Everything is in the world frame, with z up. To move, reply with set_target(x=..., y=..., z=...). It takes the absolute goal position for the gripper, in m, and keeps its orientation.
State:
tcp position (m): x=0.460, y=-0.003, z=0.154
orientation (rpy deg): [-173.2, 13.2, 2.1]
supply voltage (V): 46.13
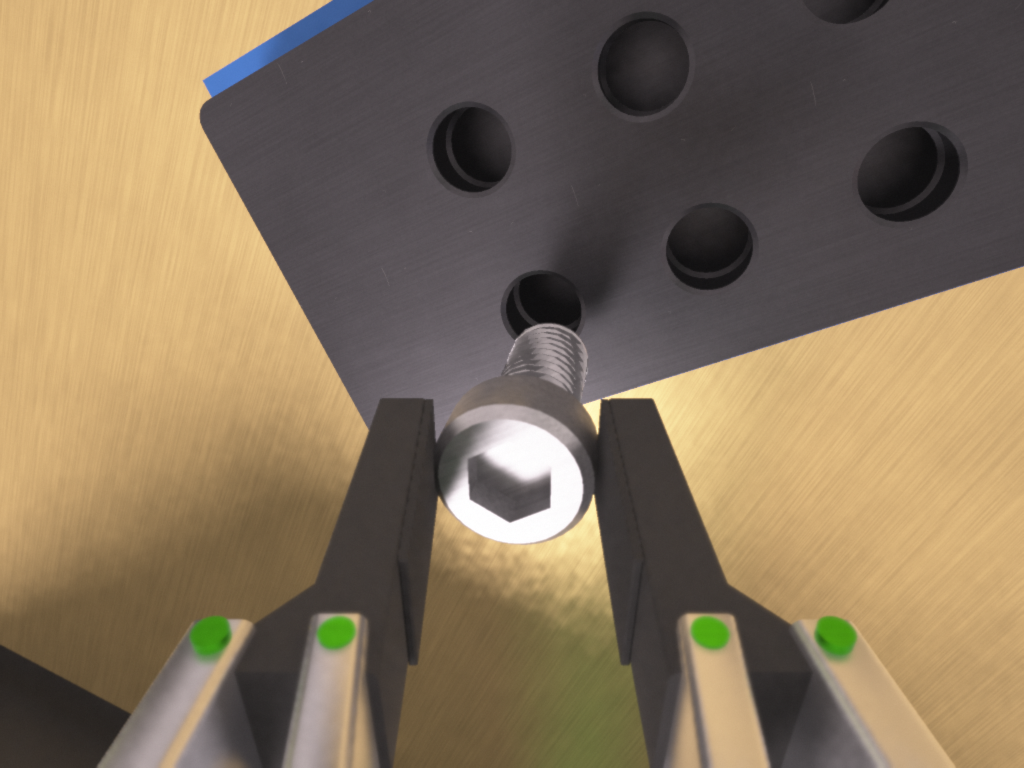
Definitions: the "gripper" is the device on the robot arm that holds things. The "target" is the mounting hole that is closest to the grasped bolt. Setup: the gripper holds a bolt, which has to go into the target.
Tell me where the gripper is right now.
x=0.460, y=-0.003, z=0.154
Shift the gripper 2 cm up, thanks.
set_target(x=0.460, y=-0.003, z=0.174)
